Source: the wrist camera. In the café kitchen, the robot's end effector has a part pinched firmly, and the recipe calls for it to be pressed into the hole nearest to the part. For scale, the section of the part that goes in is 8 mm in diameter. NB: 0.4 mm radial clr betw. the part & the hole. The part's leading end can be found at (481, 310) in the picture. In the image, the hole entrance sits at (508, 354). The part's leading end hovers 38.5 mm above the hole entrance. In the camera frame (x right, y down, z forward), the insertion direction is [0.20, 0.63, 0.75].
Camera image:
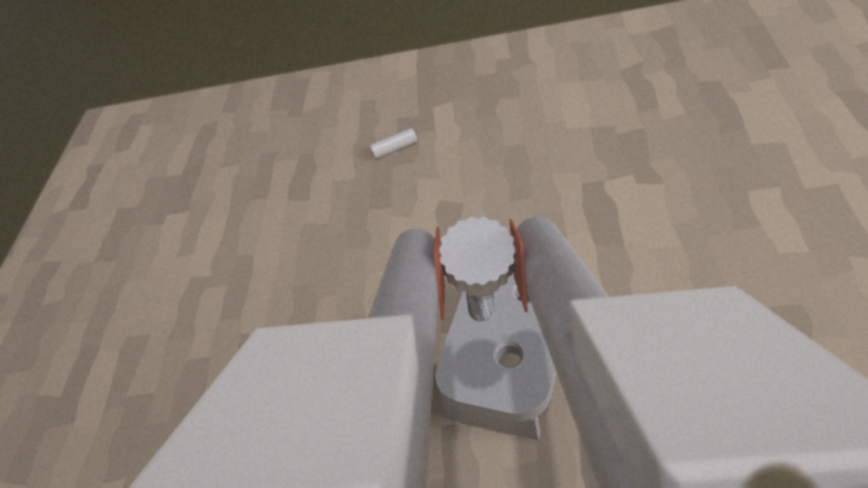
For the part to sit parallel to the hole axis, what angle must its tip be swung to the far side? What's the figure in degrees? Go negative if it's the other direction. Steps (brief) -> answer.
Tip at (481, 310)
30 mm back along its center line: (478, 267)
If it were straight, that would be at (465, 249)
The difference has a component of 18.9 px to the near side
At about 2.92 px/mm, that's 18.9 / 2.92 = 6.5 mm
Its rear end leans asin(6.5 / 30) = 13° that way, so its tip points to the far side
So: -13
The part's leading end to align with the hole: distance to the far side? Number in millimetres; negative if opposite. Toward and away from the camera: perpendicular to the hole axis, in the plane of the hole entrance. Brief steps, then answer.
Tip at (481, 310), hole at (508, 354)
Gap along the axis ≈ 38.5 mm
Pushed straight in, it lands at (496, 371)
Its miss has a component of 13.6 px to the near side
Scale that way ≈ 2.53 px/mm
Offset = 13.6 / 2.53 = 5.4 mm
So: +5.4
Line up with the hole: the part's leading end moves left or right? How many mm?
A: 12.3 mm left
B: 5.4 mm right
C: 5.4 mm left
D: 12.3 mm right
B
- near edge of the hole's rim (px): (510, 365)
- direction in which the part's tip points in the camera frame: [0.10, 0.47, 0.88]
